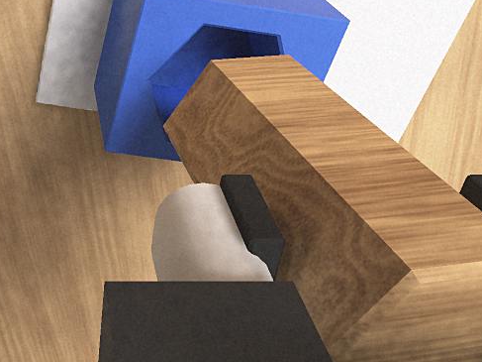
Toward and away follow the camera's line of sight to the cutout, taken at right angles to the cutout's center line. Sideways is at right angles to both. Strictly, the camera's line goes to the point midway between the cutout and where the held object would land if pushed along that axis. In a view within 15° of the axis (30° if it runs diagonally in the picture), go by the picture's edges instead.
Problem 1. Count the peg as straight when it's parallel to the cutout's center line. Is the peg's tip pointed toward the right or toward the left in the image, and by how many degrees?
Toward the left, 7°

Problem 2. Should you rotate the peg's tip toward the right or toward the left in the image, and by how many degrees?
Toward the right, 7°

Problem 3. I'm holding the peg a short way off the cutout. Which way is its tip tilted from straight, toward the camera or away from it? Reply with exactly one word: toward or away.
toward

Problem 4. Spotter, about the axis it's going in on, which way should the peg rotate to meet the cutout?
Clockwise

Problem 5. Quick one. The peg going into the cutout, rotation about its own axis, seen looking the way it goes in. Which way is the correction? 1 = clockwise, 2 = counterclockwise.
1
